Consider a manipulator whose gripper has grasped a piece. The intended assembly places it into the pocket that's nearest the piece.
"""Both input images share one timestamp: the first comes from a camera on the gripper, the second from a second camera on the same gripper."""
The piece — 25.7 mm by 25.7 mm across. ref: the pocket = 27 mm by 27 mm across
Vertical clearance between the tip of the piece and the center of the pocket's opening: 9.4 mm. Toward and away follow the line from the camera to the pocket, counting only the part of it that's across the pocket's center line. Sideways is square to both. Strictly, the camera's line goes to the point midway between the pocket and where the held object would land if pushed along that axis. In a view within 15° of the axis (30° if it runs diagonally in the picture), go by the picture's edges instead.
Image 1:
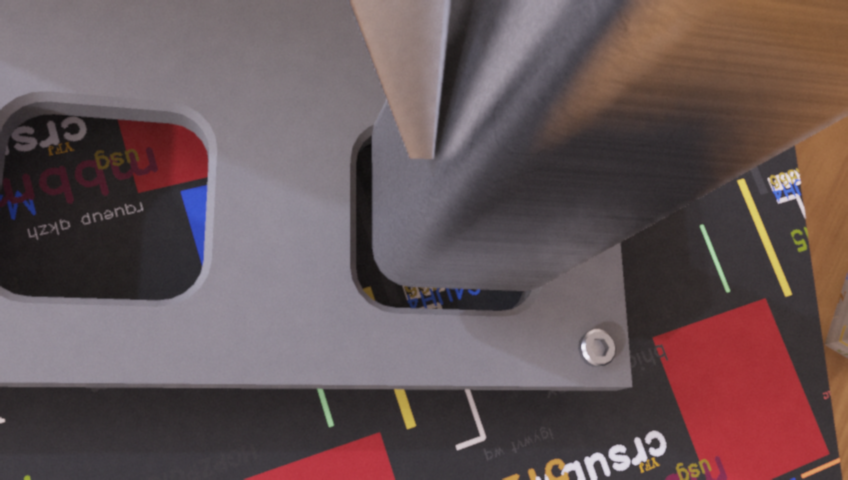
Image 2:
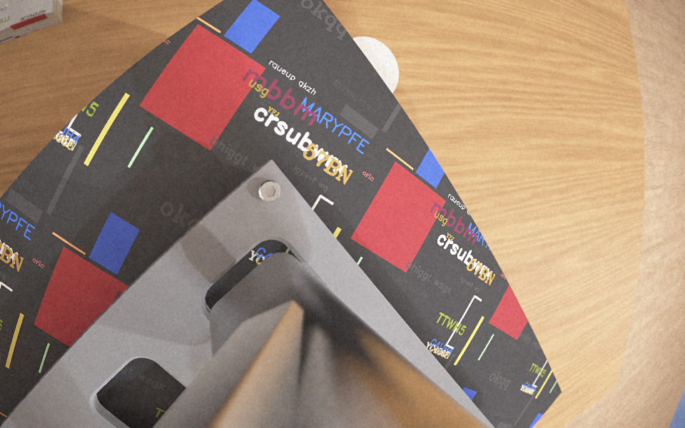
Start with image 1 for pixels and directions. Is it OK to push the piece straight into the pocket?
Yes. It's lined up and straight, so guide it straight in.
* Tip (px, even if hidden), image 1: (464, 197)
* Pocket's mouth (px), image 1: (448, 217)
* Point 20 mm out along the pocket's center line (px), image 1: (492, 171)
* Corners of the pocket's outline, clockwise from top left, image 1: (357, 124), (529, 138), (539, 310), (356, 305)
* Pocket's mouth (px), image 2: (269, 303)
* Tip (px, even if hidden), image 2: (277, 317)
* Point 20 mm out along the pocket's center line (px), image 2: (285, 334)
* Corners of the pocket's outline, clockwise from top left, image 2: (195, 301), (274, 230), (338, 302), (266, 367)
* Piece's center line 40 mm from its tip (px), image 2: (332, 417)
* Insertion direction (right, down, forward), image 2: [-0.34, -0.11, 0.93]
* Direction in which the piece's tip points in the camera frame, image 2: [-0.34, -0.11, 0.93]
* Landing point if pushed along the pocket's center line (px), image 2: (270, 304)
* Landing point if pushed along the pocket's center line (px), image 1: (445, 217)
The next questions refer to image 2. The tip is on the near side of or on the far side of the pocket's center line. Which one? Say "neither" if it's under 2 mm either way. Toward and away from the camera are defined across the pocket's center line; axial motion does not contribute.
neither
